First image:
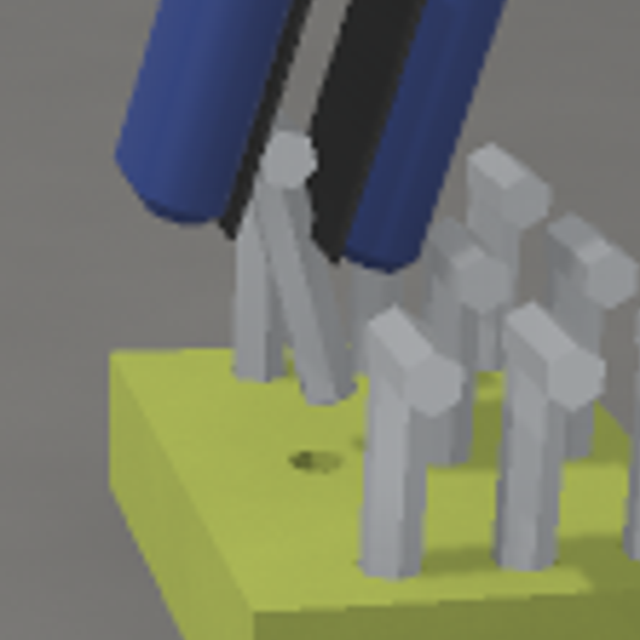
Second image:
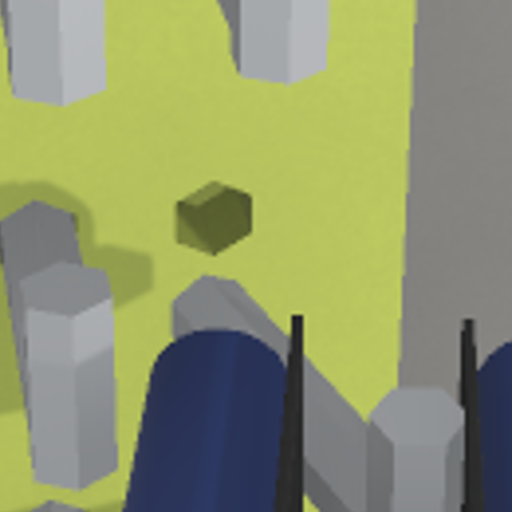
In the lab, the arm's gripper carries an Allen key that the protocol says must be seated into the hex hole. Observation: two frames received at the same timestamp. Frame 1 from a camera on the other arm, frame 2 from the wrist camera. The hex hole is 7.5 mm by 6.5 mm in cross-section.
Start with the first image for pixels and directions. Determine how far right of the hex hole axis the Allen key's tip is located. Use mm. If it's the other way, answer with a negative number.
1.0
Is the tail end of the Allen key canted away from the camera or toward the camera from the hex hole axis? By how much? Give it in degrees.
toward, 4°
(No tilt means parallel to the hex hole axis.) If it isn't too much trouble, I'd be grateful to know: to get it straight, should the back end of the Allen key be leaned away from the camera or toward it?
Away
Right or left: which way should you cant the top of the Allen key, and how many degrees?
Right, 16 degrees
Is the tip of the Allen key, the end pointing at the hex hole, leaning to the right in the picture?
Yes
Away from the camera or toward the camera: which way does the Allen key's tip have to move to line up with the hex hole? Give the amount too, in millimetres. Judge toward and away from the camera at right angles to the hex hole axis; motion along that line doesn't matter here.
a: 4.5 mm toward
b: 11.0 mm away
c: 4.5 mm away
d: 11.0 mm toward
a
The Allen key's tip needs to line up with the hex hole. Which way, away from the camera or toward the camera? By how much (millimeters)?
toward, 4.5 mm
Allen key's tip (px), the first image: (330, 395)
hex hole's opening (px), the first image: (318, 461)
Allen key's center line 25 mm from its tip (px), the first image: (278, 195)
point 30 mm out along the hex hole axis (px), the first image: (330, 209)
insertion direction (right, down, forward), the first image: [-0.04, 0.92, 0.40]
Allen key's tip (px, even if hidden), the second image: (202, 305)
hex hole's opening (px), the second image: (213, 218)
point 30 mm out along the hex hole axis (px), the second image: (290, 443)
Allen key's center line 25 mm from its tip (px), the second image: (358, 484)
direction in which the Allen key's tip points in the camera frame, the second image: [-0.54, -0.39, 0.75]
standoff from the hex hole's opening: 6.5 mm
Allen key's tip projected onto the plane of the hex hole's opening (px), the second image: (188, 262)
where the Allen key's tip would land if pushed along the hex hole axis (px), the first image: (328, 448)
